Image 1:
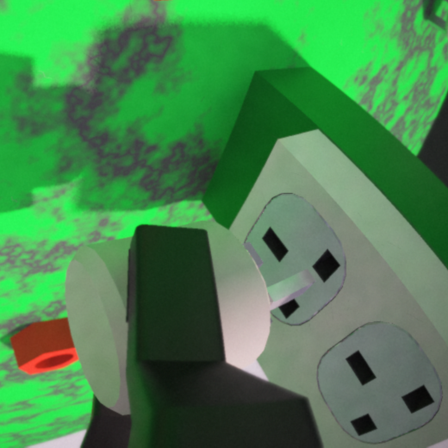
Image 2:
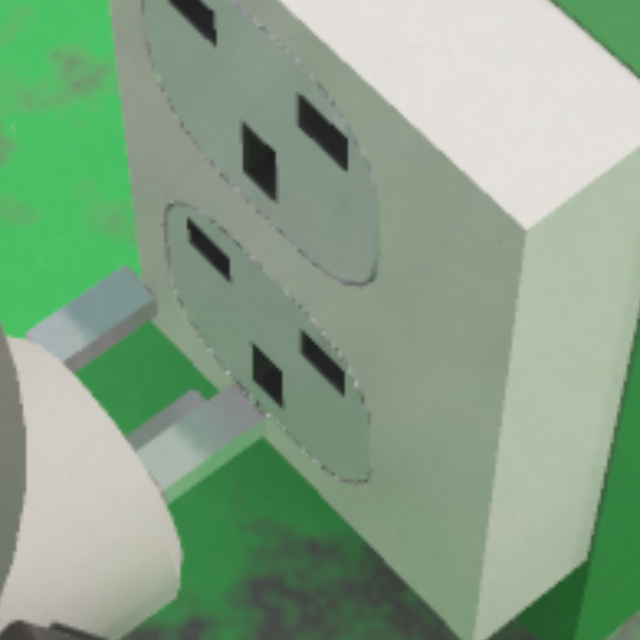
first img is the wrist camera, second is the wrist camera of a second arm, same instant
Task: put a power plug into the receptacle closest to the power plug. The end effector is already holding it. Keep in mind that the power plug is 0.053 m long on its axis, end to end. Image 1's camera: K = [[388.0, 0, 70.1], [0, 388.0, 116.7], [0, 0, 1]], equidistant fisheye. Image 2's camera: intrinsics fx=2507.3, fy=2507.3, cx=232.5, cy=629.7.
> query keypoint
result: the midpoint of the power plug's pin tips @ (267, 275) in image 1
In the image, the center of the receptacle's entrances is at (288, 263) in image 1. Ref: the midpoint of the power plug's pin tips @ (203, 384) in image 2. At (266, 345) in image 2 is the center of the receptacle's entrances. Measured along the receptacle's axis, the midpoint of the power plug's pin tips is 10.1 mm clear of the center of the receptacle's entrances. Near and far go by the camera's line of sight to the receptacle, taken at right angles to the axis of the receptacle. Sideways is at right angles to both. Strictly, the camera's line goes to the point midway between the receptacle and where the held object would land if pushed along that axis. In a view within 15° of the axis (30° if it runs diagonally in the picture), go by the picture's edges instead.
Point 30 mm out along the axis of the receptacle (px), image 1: (210, 299)
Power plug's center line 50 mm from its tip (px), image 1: (102, 331)
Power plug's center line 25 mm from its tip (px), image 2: (44, 496)
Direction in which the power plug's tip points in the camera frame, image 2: [0.79, -0.58, 0.21]
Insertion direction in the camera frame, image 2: [0.77, -0.59, 0.25]
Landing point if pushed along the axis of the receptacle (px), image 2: (263, 339)
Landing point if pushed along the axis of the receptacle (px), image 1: (290, 264)
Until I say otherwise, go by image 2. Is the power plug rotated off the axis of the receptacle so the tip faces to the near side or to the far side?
Near side
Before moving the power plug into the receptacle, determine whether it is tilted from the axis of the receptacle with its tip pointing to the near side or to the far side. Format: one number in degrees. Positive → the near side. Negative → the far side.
+3
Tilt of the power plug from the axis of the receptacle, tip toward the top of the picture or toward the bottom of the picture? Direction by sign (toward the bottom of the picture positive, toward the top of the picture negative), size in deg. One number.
+1
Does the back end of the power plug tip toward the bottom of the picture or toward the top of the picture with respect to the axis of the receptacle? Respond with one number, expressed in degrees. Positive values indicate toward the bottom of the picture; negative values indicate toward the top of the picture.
-1
